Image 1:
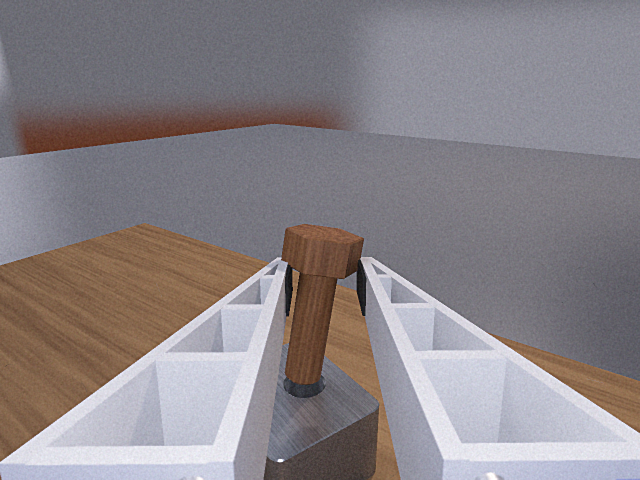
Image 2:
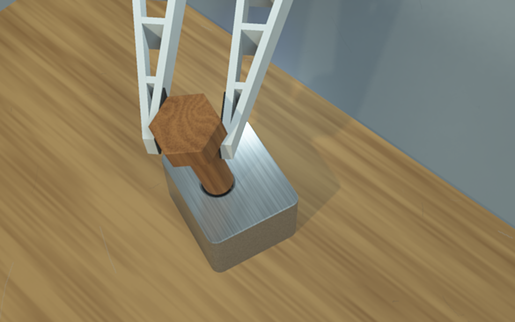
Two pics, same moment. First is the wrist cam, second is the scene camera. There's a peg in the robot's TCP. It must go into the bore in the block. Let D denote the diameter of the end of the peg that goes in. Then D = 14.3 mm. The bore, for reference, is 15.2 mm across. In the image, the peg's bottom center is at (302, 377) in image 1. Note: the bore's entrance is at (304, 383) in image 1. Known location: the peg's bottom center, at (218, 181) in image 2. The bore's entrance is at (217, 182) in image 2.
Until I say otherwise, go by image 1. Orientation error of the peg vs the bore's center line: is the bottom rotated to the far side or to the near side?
Near side
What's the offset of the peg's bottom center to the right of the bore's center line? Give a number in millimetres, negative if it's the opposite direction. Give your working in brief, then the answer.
Bottom at (302, 377), bore at (304, 383)
Gap along the axis ≈ 2.3 mm
Pushed straight in, it lands at (302, 381)
Its miss has a component of 2.3 px left
Scale that way ≈ 2.53 px/mm
Offset = 2.3 / 2.53 = 0.9 mm
=> -0.9
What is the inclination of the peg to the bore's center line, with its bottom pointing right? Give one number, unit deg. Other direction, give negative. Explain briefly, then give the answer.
Bottom at (302, 377)
50 mm back along its center line: (321, 255)
If it were straight, that would be at (299, 260)
The difference has a component of 22.8 px right
At about 2.76 px/mm, that's 22.8 / 2.76 = 8.3 mm
Its tail end leans asin(8.3 / 50) = 10° that way, so its bottom points left
=> -10
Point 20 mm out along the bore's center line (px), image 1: (303, 339)
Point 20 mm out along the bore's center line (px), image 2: (214, 159)
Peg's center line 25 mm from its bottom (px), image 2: (205, 158)
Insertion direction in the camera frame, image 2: [0.01, 0.53, 0.85]
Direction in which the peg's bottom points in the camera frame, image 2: [0.18, 0.41, 0.89]
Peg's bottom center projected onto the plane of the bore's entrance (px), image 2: (219, 183)
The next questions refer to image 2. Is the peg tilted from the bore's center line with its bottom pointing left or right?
Right
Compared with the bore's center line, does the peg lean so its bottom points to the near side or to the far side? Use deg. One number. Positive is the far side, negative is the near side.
6
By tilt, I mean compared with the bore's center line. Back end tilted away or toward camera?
toward
